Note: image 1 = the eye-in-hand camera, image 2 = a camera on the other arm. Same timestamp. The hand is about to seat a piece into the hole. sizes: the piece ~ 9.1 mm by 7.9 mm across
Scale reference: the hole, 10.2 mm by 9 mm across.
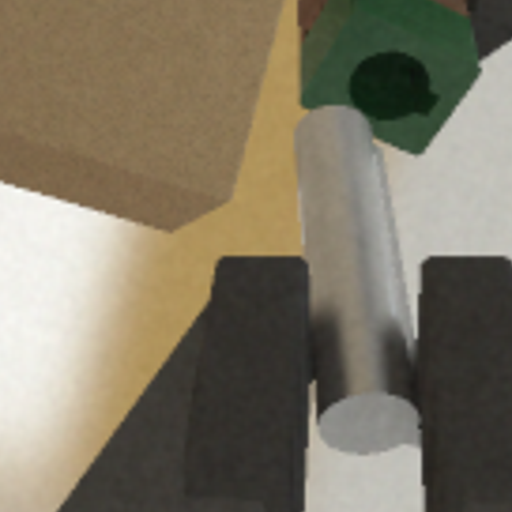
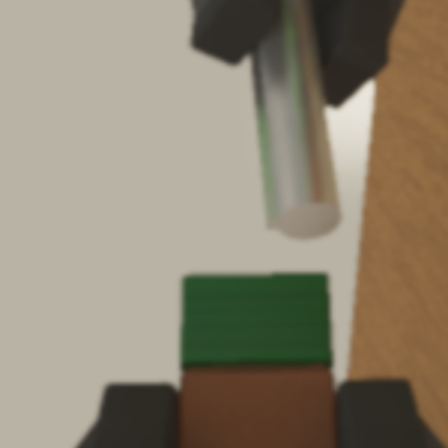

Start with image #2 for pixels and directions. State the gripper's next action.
Tilt the piece's tail end 3.9° right, pivoting on its tip. Shift the piece 6.6 mm left and 1.7 mm closer to the camera. Then slide it straight in.
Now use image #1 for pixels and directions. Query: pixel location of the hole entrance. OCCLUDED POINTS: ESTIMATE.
(389, 86)
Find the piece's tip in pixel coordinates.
(332, 136)
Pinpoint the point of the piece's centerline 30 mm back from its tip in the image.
(361, 369)
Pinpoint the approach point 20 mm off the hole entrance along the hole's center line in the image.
(403, 203)
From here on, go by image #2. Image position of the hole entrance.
(255, 302)
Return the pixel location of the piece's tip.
(309, 222)
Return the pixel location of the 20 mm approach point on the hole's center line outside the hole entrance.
(253, 158)
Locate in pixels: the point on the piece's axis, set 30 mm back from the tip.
(285, 35)
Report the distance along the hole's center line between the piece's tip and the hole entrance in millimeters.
11.7 mm
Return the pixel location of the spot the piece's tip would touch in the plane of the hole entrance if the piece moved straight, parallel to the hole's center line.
(313, 307)
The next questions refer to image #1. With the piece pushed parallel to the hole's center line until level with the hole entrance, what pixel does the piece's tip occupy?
(329, 73)
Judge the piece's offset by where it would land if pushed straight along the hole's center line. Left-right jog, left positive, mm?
-6.3 mm
